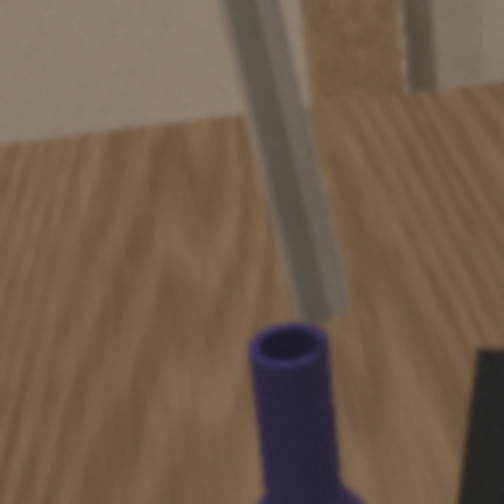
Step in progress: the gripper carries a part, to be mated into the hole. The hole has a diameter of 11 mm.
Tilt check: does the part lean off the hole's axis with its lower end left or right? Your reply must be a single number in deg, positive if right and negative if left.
+6.7
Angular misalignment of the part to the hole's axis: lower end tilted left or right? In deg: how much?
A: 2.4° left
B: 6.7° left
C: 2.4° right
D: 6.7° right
D
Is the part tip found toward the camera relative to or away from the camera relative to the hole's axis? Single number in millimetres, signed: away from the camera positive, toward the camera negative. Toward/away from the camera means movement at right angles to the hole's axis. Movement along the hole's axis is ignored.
-2
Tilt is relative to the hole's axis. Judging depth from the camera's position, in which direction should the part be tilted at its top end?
Away from the camera's position
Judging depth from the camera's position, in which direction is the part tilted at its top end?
Toward the camera's position
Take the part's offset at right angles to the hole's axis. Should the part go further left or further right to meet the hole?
left
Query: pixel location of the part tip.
[321, 304]
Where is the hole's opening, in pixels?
[288, 344]
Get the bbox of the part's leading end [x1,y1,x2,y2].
[293, 287, 349, 323]
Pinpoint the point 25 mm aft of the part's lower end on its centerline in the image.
[293, 187]
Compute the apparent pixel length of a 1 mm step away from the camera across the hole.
2.9
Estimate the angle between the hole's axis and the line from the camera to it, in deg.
58.4
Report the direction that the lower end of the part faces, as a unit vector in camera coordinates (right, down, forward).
[0.18, 0.91, 0.38]
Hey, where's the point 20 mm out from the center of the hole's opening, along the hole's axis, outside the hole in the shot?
[277, 246]
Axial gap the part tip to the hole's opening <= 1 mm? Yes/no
no
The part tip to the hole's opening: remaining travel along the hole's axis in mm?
8 mm
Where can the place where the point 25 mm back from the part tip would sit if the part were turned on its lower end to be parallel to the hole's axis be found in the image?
[309, 178]
